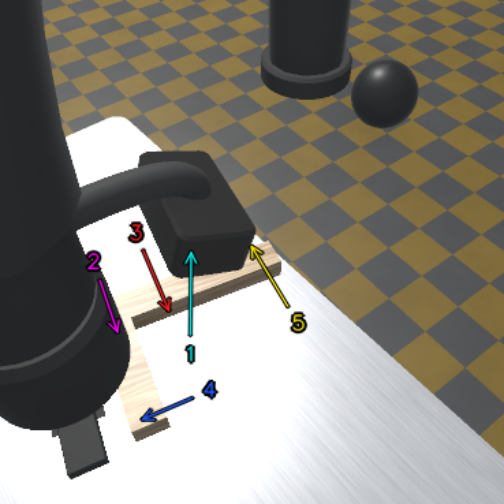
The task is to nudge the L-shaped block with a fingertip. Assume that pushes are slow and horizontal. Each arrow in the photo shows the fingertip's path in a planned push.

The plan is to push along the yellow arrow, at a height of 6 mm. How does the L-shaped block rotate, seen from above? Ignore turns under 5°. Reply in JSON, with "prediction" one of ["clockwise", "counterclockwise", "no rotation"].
{"prediction": "counterclockwise"}
